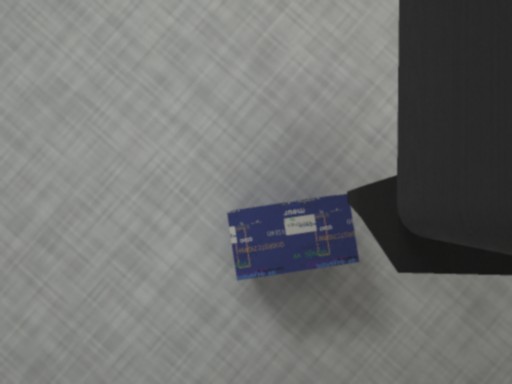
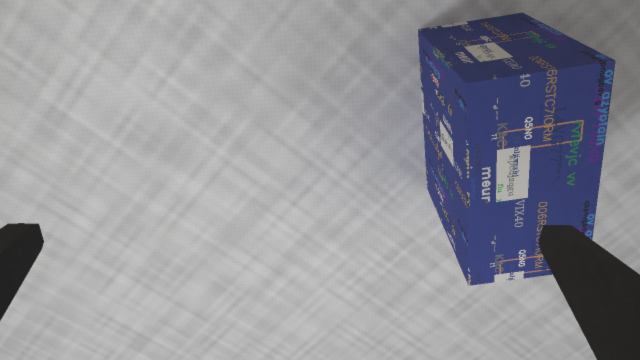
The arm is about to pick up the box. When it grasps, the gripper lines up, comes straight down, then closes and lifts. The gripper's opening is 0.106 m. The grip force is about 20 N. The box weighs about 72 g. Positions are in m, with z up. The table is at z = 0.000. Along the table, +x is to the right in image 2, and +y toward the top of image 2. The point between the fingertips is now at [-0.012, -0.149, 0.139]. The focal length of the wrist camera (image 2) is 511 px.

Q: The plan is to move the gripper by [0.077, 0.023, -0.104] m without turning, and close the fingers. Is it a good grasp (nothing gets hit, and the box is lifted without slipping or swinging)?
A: No
